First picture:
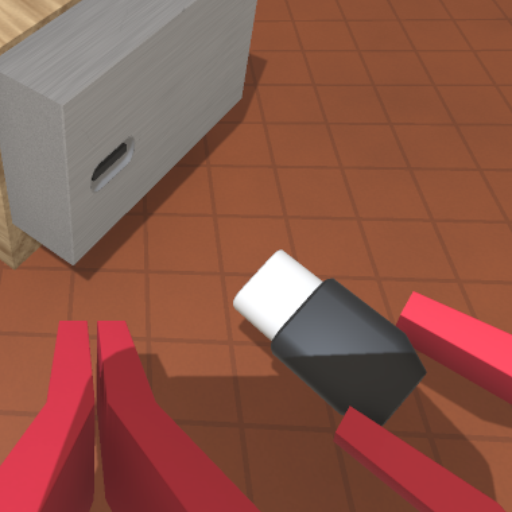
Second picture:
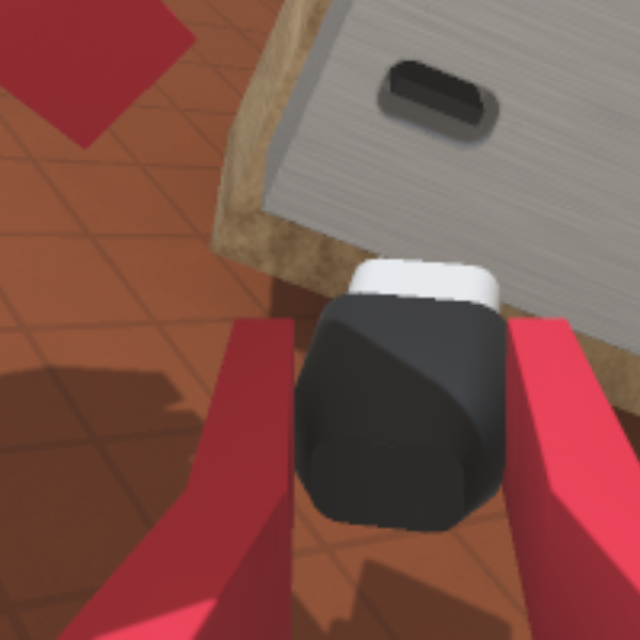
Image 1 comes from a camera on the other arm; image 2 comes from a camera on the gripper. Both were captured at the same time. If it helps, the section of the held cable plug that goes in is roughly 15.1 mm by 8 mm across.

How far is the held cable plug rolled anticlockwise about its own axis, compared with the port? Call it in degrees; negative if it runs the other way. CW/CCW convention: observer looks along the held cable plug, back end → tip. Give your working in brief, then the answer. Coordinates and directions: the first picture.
Across its tip, its midline runs from (232, 305) to (282, 251)
Matched to the port, that would run from (233, 299) to (281, 258)
So it's rolled about 23° anticlockwise
Answer: 23

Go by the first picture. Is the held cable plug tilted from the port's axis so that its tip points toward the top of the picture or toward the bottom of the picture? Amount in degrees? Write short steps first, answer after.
Tip at (257, 278)
30 mm back along its center line: (394, 392)
If it were straight, that would be at (409, 369)
The difference has a component of 27.4 px toward the bottom of the picture
At about 5.66 px/mm, that's 27.4 / 5.66 = 4.8 mm
Its back end leans asin(4.8 / 30) = 9° that way, so its tip points toward the top of the picture
Answer: 9° up

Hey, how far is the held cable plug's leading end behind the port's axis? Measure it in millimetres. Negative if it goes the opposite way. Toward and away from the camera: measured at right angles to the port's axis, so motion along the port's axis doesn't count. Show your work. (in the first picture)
The first picture: tip at (257, 278), port at (113, 164)
The second picture: tip at (425, 297), port at (438, 104)
Let g be the gap along the axis, d the offset away from the first picture's camera, and s the offset downward in the first picture
s ≈ 5.6 mm
In the first picture it looks 36.6 mm out along the axis: 0.9 g + 0.43 d - 0.01 s = 36.6
In the second picture it looks 18.6 mm out along the axis: 0.37 g + 0.93 d + 0.01 s = 18.6
Solving: g = 38.5 mm, d = 4.6 mm
Answer: 4.6

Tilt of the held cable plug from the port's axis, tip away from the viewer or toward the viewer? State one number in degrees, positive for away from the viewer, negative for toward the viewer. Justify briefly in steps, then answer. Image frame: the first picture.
If it were straight, the held cable plug would be seen about 79° from end-on
It's seen about 76° from end-on
Its back end leans 79 - 76 = 3° toward the viewer, so its tip points away from the viewer
Answer: 3
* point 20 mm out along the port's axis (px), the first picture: (188, 206)
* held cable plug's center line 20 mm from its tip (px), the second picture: (403, 404)
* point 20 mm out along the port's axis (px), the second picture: (453, 168)
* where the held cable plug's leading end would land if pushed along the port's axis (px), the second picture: (403, 147)
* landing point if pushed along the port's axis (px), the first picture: (108, 189)

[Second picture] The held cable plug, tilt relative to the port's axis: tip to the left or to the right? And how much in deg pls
9° right

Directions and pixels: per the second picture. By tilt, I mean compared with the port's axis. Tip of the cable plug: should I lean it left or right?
Left.

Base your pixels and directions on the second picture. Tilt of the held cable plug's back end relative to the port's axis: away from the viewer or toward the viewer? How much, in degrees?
3° toward

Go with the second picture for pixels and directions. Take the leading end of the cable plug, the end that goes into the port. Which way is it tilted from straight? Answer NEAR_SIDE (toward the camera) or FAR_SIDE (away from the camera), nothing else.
FAR_SIDE
